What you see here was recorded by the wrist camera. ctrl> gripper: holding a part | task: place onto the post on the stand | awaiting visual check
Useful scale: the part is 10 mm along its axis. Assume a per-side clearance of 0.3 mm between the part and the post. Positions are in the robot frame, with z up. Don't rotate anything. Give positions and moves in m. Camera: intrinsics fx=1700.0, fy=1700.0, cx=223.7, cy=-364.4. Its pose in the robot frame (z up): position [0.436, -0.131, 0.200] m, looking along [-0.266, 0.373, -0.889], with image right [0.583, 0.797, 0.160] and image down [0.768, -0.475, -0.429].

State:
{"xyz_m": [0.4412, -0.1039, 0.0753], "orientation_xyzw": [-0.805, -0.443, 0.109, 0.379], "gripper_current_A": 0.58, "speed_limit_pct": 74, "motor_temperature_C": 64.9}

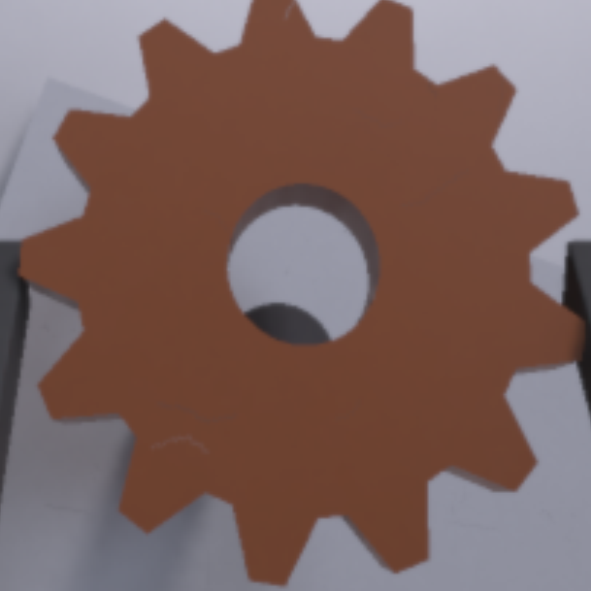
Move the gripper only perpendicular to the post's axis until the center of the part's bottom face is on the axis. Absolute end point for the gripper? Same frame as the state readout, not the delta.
[0.4463, -0.1059, 0.0753]
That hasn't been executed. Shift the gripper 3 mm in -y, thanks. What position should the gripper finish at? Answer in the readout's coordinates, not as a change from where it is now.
[0.4412, -0.1069, 0.0753]
